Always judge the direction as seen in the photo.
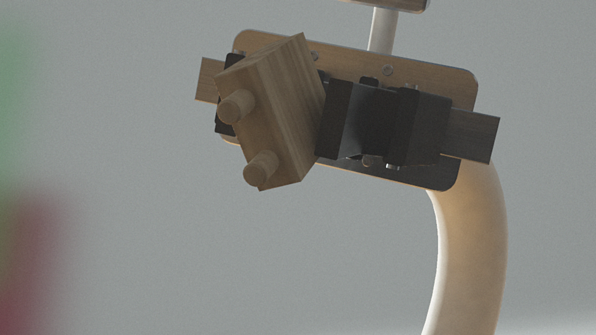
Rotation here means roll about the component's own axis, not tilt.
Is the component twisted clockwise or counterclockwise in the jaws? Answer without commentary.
Counterclockwise

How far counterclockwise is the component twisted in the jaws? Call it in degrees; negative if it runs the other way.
+28
